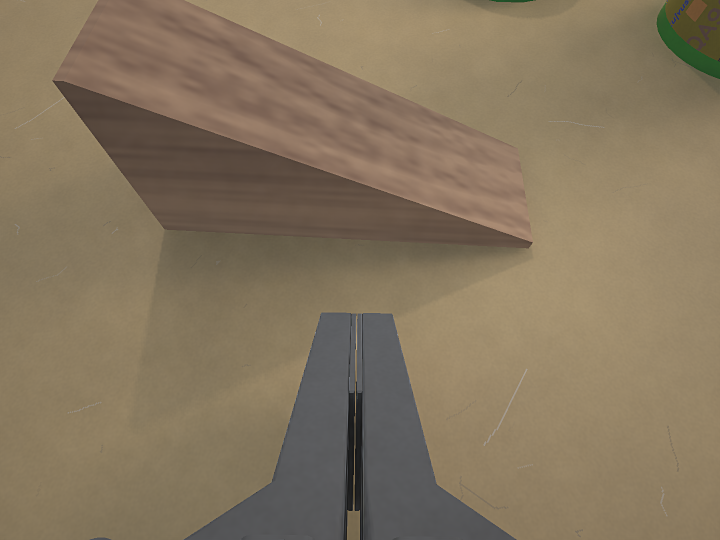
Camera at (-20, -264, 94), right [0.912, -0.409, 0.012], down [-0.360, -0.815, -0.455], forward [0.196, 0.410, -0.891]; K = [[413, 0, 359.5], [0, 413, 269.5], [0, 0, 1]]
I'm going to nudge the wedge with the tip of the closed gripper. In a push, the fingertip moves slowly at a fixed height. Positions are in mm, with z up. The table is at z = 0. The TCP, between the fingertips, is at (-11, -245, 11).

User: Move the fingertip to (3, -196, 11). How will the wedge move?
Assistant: It slides, and turns counterclockwise by about 15° (seen from above).

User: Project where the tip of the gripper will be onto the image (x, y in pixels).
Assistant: (329, 169)

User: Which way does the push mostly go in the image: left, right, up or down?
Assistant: up

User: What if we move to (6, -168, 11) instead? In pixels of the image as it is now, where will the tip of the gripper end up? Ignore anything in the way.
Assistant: (303, 95)

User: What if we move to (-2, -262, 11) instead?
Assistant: (437, 426)
